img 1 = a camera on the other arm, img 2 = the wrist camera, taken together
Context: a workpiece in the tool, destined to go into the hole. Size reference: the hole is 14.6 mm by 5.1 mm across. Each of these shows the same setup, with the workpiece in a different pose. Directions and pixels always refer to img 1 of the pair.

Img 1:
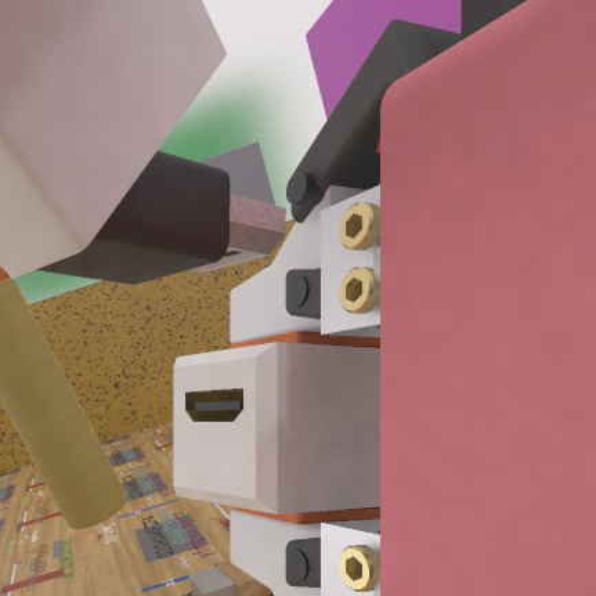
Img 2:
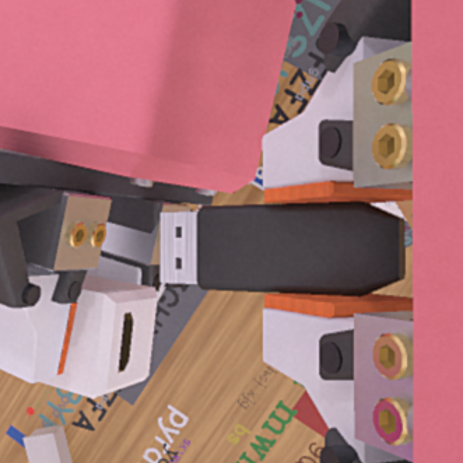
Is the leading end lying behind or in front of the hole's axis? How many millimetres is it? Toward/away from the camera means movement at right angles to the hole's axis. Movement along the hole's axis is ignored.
in front, 22 mm
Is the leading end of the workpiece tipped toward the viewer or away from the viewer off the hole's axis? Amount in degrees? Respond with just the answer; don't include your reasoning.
away, 7°
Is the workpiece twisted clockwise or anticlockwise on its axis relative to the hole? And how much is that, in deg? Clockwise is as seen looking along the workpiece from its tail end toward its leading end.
0°
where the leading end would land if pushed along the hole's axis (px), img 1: (341, 259)

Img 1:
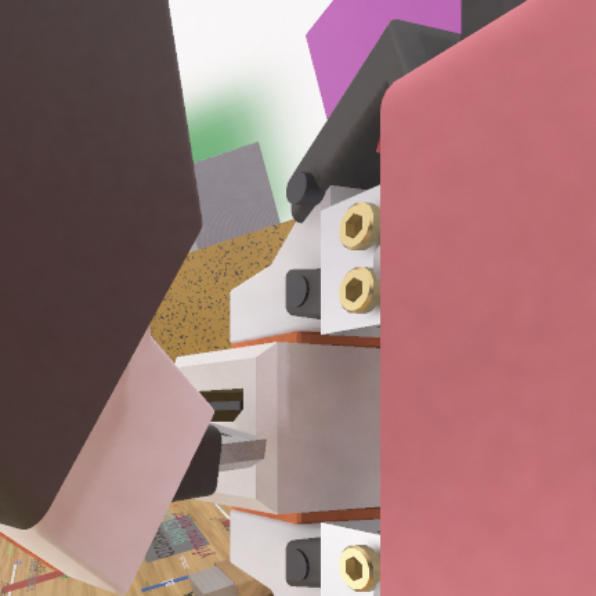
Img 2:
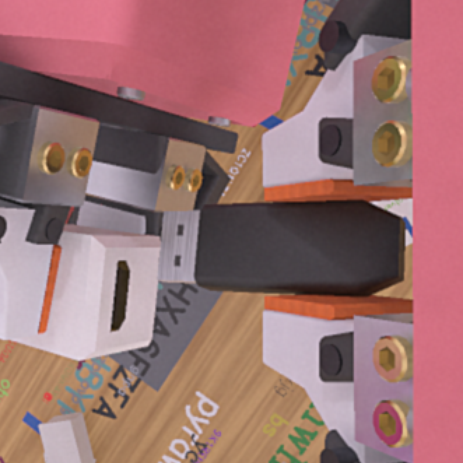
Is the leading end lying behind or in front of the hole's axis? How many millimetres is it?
in front, 11 mm
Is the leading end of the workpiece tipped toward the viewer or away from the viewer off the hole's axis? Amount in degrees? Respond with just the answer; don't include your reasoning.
away, 7°
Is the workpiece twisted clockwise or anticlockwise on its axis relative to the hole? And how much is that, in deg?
clockwise, 12°
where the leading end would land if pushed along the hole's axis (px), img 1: (259, 441)

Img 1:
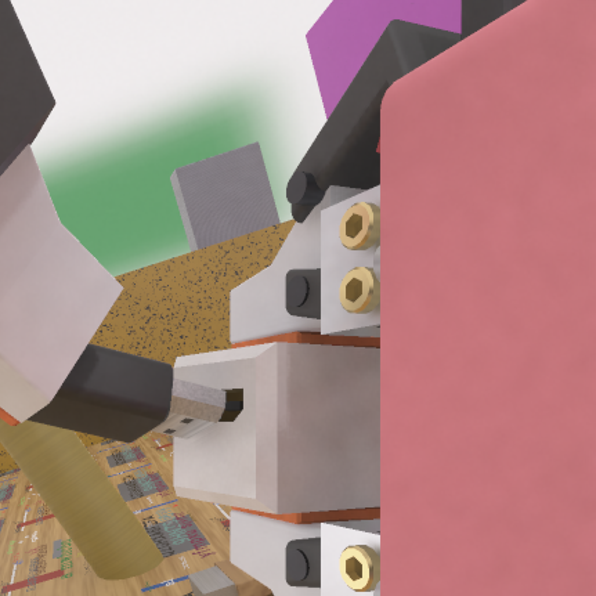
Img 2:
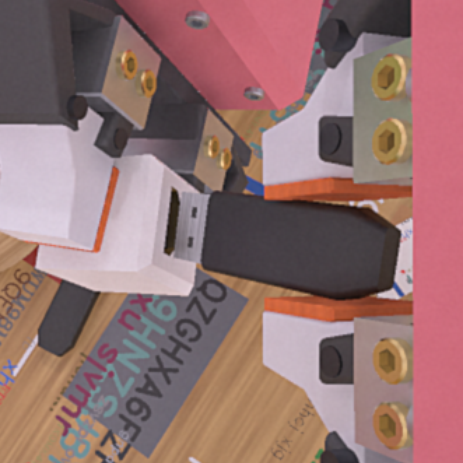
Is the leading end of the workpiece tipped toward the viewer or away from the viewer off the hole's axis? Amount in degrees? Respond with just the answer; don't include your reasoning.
toward, 12°
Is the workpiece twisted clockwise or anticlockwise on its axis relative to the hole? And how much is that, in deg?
anticlockwise, 15°
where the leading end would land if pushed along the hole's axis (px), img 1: (212, 418)

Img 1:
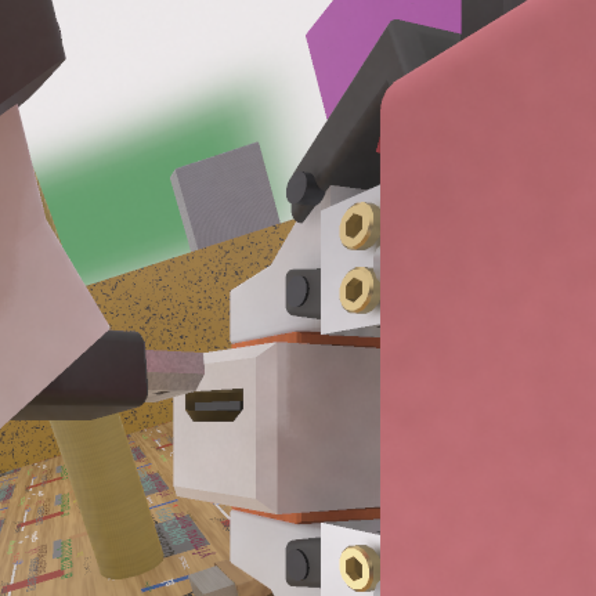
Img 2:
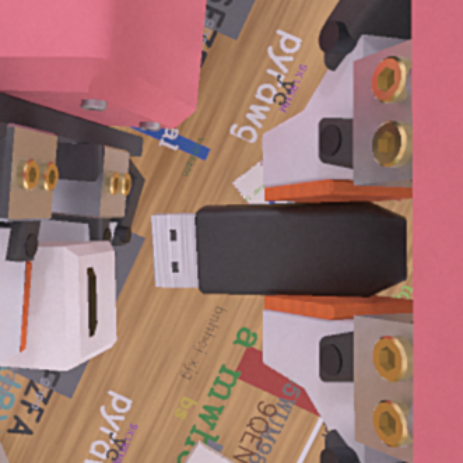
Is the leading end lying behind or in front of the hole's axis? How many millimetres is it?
in front, 11 mm
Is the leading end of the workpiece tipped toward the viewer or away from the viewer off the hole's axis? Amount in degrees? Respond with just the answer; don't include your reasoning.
0°
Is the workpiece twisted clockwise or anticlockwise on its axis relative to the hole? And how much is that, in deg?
anticlockwise, 7°
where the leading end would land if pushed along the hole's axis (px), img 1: (261, 383)

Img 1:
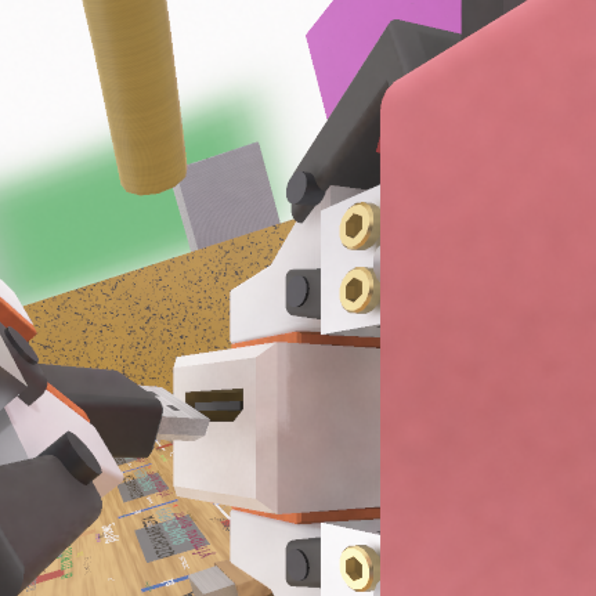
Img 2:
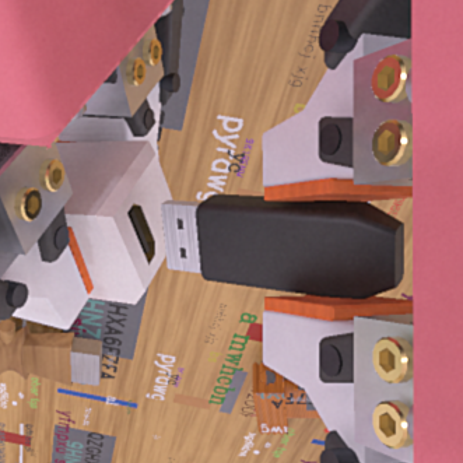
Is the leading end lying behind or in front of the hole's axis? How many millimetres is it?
behind, 1 mm
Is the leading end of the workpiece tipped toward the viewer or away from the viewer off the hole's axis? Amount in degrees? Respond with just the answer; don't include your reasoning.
0°
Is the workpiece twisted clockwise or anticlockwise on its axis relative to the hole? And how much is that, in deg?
clockwise, 22°
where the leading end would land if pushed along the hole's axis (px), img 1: (207, 415)
